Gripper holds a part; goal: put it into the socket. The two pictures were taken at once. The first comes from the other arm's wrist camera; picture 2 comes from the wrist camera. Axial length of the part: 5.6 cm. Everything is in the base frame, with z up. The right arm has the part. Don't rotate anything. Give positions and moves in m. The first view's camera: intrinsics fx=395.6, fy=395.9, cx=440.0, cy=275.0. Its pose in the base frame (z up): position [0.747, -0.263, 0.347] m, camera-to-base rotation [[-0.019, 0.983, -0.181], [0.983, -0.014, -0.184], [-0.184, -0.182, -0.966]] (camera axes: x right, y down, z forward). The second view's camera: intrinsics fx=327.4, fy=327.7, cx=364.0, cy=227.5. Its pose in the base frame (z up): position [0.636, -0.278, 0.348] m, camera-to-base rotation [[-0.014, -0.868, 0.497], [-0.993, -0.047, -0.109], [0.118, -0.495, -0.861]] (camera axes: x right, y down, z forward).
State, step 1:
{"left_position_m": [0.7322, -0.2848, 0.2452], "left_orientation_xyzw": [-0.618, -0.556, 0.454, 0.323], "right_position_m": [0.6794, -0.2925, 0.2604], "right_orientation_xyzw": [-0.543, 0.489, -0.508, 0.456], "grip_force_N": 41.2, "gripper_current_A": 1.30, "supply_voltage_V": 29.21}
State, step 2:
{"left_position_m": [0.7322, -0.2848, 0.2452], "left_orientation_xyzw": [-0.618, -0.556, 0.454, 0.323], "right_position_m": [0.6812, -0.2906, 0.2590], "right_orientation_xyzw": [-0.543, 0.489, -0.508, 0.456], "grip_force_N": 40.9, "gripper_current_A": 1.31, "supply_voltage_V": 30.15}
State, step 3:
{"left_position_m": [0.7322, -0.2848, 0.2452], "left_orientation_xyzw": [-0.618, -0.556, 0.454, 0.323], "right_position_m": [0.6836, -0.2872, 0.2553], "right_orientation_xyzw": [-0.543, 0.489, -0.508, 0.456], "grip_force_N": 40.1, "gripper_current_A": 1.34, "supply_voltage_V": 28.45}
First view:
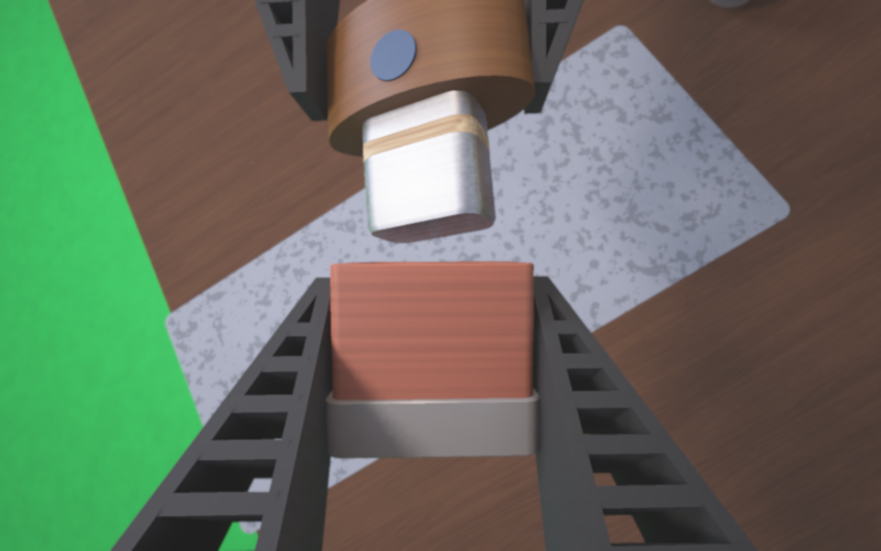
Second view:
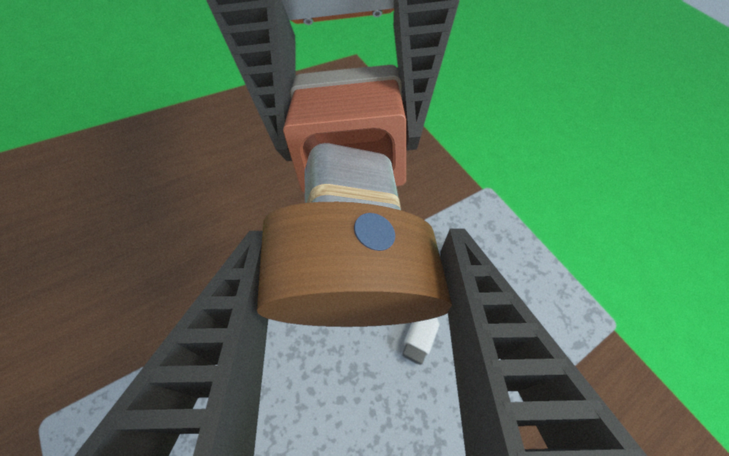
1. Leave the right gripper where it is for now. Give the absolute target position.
[0.6836, -0.2872, 0.2553]
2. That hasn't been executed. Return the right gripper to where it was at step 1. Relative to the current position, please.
[-0.0042, -0.0053, 0.0051]
